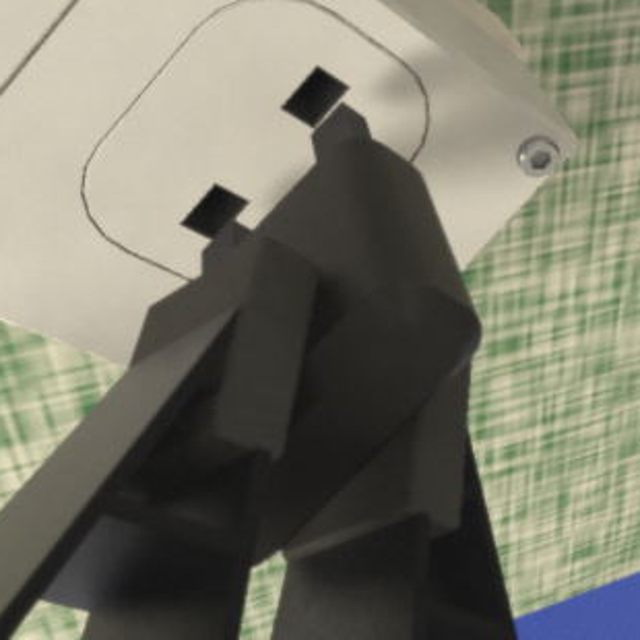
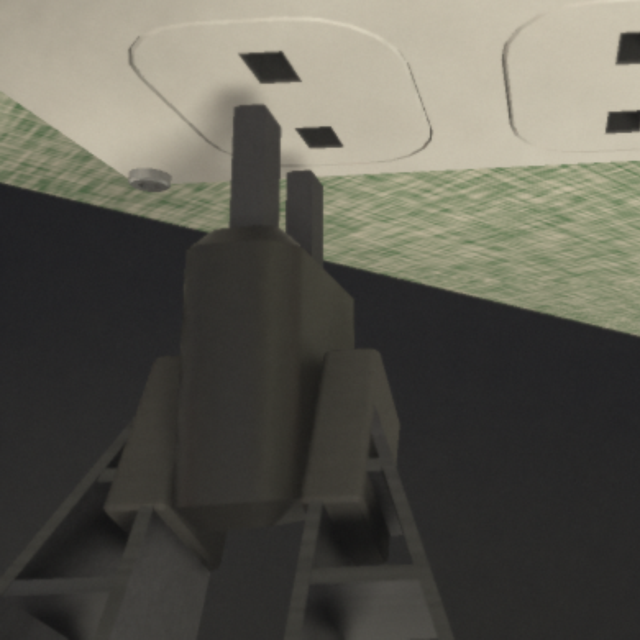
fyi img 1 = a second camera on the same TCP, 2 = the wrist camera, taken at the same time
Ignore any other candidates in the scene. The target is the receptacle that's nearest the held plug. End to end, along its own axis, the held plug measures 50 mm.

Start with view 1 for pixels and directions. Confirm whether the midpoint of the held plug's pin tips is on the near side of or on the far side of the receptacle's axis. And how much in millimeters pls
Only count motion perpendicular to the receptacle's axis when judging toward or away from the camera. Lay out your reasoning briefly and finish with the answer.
View 1: tip at x=282, y=182, receptacle at x=264, y=155
View 2: tip at x=284, y=148, receptacle at x=297, y=106
Let g be the gap along the axis, d the offset away from view 1's camera, and s the offset to the right in view 1
s ≈ 1.6 mm
In view 1 it looks 4.0 mm out along the axis: 0.49 g + 0.87 d - 0.01 s = 4.0
In view 2 it looks 6.1 mm out along the axis: 0.9 g - 0.19 d + 0.4 s = 6.1
Solving: g = 6.3 mm, d = 1.1 mm
=> far side, 1.1 mm

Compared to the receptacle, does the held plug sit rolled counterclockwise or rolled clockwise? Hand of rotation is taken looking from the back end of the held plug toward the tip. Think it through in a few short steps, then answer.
Across its tip, its midline runs from x=214, y=256 to x=353, y=107
Matched to the receptacle, that would run from x=217, y=257 to x=350, y=105
So it's rolled about 2° clockwise
=> clockwise

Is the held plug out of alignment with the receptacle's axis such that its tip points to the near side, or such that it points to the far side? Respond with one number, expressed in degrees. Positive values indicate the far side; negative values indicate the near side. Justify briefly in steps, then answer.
If it were straight, the held plug would be seen about 31° from end-on
It's seen about 30° from end-on
Its back end leans 31 - 30 = 1° to the near side, so its tip points to the far side
=> 1

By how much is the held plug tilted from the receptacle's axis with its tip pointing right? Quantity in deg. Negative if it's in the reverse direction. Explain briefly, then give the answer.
Tip at x=282, y=182
50 mm back along its center line: x=323, y=447
If it were straight, that would be at x=337, y=452
The difference has a component of 13.0 px left
At about 11.39 px/mm, that's 13.0 / 11.39 = 1.1 mm
Its back end leans asin(1.1 / 50) = 1° that way, so its tip points right
=> 1

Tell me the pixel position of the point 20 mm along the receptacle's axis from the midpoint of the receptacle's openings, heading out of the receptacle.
x=279, y=234

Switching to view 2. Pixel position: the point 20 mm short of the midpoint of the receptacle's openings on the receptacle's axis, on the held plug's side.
x=291, y=238

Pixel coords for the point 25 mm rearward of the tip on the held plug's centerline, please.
x=280, y=320

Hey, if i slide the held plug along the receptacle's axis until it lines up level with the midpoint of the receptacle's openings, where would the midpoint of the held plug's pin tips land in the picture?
x=286, y=108

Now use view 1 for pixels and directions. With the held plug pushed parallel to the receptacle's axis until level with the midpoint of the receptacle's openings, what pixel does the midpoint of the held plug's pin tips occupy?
x=278, y=159
